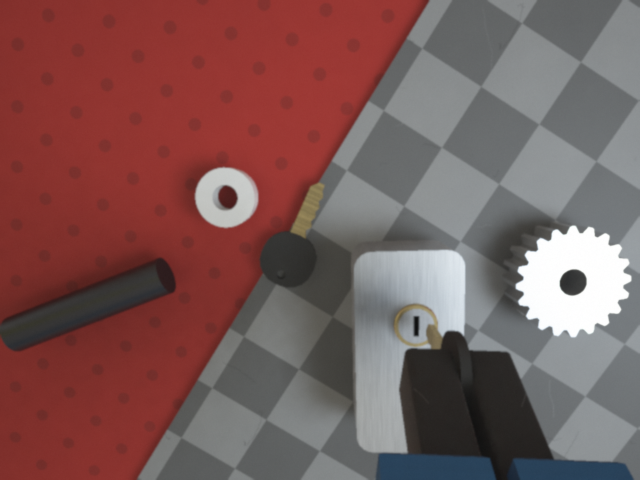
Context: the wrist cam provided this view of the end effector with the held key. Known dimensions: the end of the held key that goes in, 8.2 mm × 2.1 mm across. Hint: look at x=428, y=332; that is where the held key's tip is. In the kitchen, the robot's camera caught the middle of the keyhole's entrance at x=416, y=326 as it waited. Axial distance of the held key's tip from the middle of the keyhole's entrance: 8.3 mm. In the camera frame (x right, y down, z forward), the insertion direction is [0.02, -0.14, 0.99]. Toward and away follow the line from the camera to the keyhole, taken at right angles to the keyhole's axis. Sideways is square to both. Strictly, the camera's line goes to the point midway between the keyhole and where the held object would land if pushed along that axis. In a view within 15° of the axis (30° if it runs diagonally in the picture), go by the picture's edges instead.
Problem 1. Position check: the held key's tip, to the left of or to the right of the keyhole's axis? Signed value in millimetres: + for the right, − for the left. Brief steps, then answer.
Tip at x=428, y=332, keyhole at x=416, y=326
Gap along the axis ≈ 8.3 mm
Pushed straight in, it lands at x=424, y=325
Its miss has a component of 7.7 px to the right
Scale that way ≈ 2.55 px/mm
Offset = 7.7 / 2.55 = 3.0 mm
Final answer: 3.0

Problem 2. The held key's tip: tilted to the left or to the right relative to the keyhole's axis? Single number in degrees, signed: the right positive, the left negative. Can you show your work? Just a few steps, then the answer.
Tip at x=428, y=332
30 mm back along its center line: x=448, y=364
If it were straight, that would be at x=448, y=364
The difference has a component of 0.0 px to the right
At about 3.21 px/mm, that's 0.0 / 3.21 = 0.0 mm
Its rear end leans asin(0.0 / 30) = 0° that way
Final answer: 0

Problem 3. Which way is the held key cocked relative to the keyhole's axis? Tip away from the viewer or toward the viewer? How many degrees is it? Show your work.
If it were straight, the held key would be seen about 22° from end-on
It's seen about 22° from end-on
Its rear end leans 22 - 22 = 0°
Final answer: 0°

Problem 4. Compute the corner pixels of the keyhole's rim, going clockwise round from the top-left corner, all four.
x=413, y=316, x=419, y=315, x=419, y=336, x=413, y=336

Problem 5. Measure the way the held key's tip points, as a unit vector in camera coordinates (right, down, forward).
[0.02, -0.14, 0.99]

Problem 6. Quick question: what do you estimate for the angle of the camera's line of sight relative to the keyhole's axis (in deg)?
21°

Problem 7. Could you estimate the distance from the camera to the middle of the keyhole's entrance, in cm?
19.3 cm

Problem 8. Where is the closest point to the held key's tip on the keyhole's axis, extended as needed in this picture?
x=420, y=333
